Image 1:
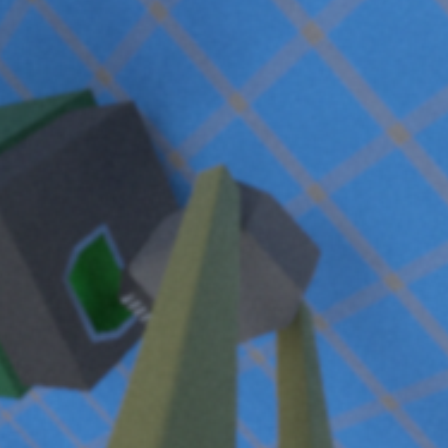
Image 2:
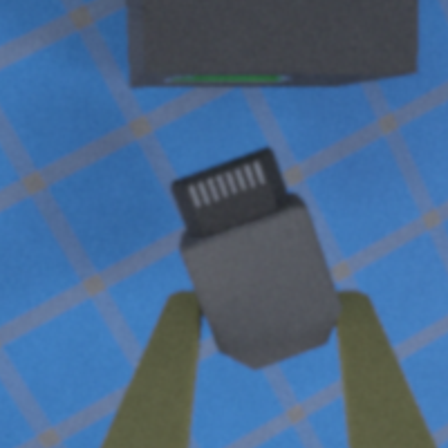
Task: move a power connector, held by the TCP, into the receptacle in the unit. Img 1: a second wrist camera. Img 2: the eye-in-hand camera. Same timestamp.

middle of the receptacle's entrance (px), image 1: (101, 288)
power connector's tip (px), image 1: (158, 299)
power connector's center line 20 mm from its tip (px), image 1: (226, 267)
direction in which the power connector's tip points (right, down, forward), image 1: [-0.66, 0.36, 0.65]
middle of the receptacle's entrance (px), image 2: (229, 78)
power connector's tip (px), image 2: (221, 167)
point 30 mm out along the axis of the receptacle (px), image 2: (233, 255)
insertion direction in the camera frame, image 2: [-0.01, -0.99, -0.15]
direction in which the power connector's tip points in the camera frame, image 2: [-0.33, -0.91, -0.24]
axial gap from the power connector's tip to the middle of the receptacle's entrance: 14.7 mm
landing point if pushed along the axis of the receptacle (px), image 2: (219, 78)
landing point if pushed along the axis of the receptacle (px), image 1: (102, 299)
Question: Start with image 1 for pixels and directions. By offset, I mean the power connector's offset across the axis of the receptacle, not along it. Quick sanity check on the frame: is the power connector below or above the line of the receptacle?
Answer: Below
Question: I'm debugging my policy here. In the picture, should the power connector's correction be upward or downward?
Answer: Upward
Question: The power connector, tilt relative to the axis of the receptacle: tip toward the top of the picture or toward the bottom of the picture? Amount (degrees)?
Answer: down, 16°
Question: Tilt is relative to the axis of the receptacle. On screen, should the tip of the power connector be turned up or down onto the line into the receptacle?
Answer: up
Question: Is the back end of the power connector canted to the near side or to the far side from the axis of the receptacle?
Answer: near side
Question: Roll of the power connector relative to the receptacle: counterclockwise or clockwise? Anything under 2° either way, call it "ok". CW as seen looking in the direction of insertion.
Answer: counterclockwise
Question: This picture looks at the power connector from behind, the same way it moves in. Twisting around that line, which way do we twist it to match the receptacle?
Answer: Clockwise.
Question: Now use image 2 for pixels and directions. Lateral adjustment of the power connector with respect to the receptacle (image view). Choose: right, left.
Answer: Right
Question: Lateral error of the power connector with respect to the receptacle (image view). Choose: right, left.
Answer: Left
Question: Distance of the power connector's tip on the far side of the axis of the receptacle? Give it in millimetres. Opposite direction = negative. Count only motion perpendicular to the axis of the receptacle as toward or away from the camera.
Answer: -1.2
